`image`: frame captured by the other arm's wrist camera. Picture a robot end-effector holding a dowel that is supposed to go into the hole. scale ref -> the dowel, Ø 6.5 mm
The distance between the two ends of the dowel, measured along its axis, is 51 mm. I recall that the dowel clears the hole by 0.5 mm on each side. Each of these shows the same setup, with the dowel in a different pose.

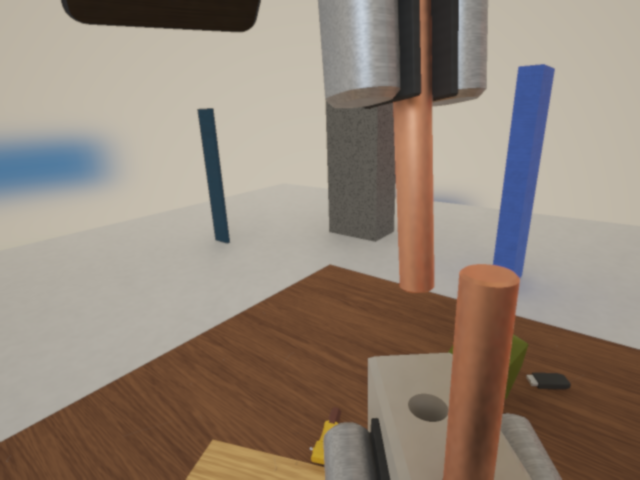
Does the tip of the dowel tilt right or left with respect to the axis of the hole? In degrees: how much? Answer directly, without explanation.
right, 4°

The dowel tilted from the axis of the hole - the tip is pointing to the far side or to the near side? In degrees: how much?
near side, 3°

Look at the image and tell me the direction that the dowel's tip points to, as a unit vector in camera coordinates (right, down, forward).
[0.08, 0.97, 0.22]

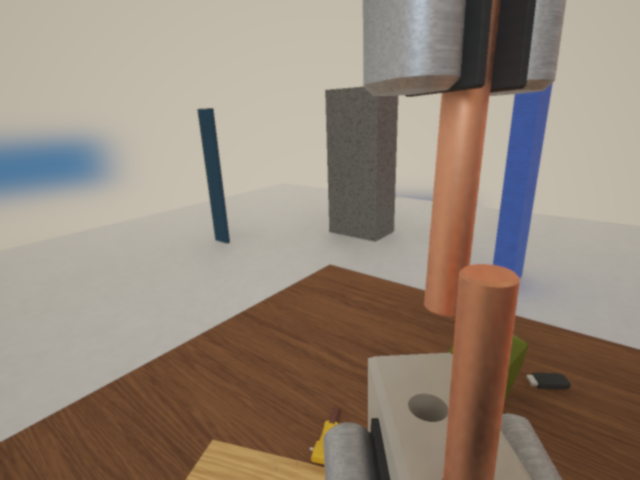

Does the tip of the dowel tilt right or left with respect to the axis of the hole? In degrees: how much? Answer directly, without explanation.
left, 2°

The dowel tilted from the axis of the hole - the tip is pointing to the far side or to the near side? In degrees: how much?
near side, 2°

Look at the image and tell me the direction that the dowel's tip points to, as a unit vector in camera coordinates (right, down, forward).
[0.00, 0.96, 0.27]

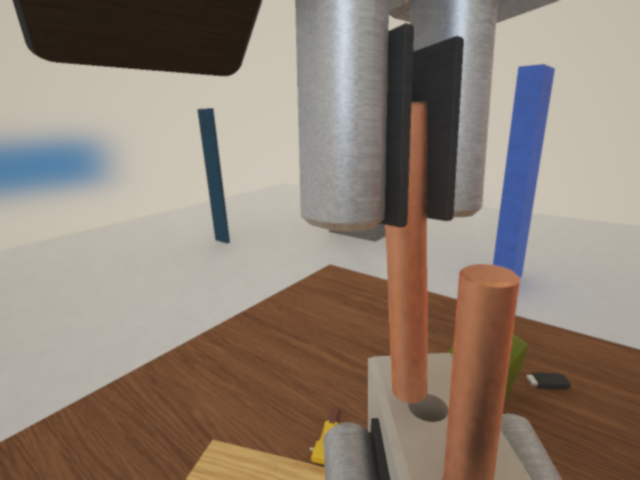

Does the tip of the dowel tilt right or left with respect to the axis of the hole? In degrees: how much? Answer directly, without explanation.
right, 3°

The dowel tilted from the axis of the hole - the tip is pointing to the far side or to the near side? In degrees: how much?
far side, 3°

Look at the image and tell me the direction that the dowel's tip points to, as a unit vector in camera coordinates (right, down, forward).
[0.10, 0.94, 0.32]

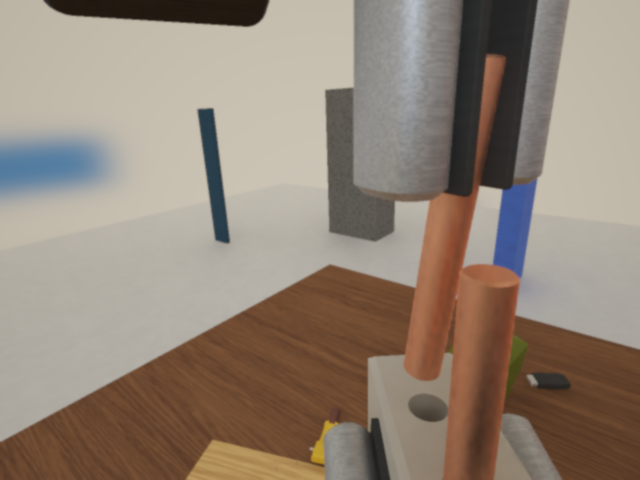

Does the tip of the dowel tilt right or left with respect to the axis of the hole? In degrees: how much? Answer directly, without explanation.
left, 6°

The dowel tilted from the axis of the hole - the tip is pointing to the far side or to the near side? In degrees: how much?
far side, 5°

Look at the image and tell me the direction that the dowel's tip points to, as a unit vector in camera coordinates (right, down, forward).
[-0.03, 0.92, 0.39]

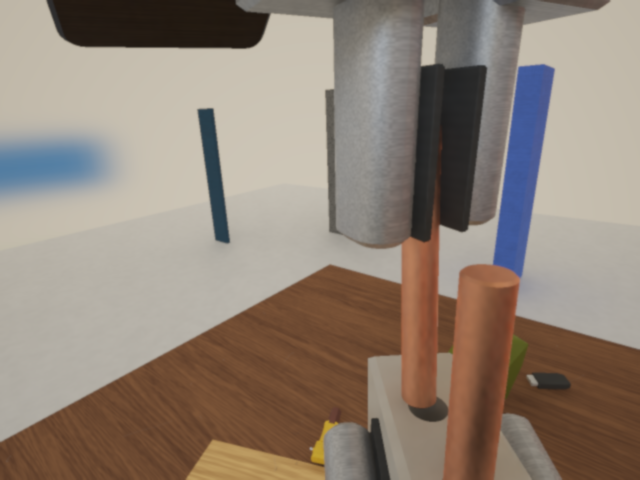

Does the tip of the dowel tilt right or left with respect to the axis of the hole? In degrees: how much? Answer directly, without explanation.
right, 2°

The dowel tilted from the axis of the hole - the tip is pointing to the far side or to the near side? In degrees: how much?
near side, 4°

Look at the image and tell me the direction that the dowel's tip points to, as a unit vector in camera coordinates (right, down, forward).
[0.05, 0.98, 0.21]
